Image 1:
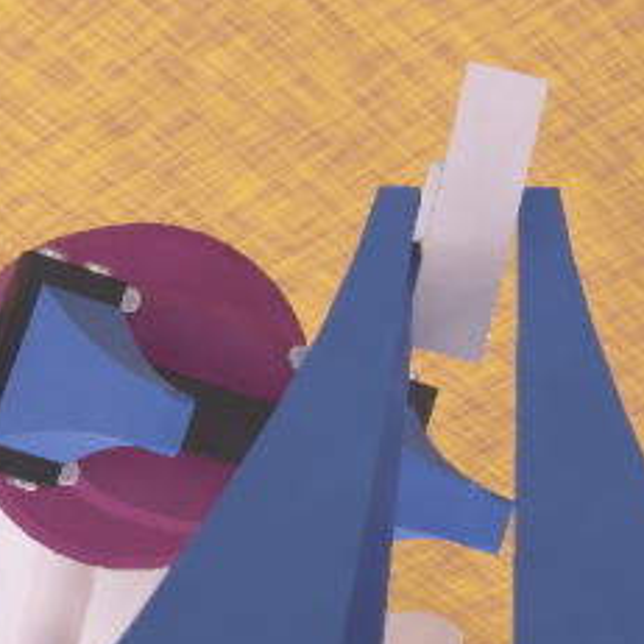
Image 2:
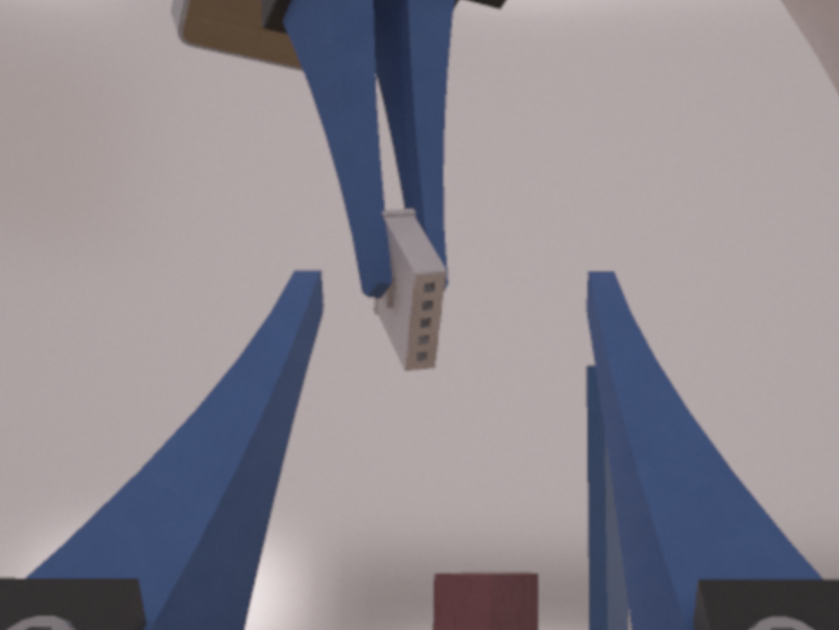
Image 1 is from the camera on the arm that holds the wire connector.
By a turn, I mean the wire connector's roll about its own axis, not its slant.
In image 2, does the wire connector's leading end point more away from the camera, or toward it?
Toward
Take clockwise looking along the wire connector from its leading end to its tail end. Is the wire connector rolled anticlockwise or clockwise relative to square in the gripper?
Anticlockwise
